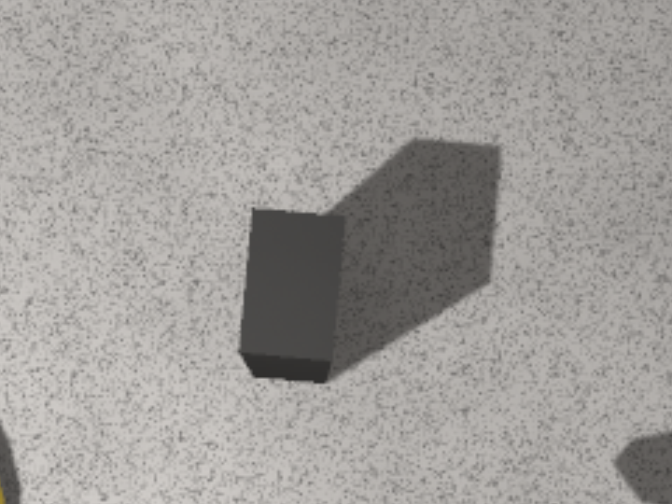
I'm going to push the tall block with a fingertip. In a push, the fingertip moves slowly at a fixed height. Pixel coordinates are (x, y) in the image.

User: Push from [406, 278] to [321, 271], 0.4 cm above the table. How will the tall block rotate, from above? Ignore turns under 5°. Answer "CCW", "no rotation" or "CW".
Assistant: CCW

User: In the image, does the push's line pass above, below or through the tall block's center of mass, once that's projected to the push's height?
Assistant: Above it

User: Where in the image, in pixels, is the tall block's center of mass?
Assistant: [293, 307]

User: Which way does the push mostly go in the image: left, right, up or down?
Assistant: left
